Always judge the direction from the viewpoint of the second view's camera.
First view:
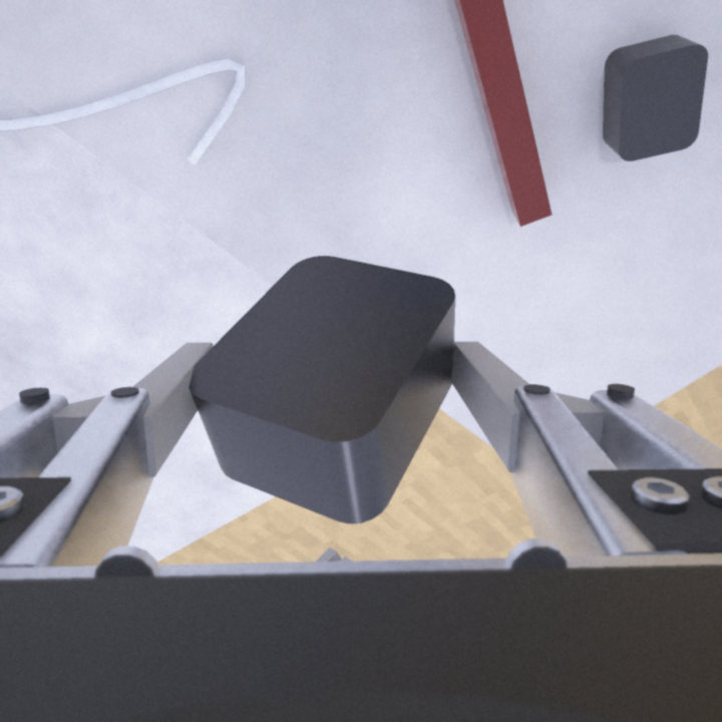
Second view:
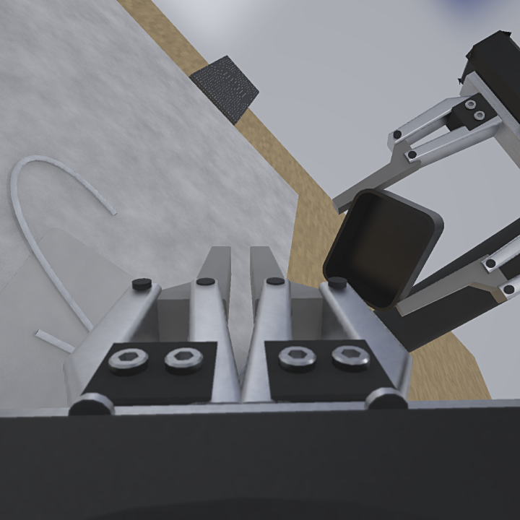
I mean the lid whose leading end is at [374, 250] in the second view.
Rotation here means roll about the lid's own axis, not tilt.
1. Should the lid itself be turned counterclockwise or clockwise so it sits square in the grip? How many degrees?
clockwise, 29 deg
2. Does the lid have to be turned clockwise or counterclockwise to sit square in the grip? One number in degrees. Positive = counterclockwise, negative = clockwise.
-29
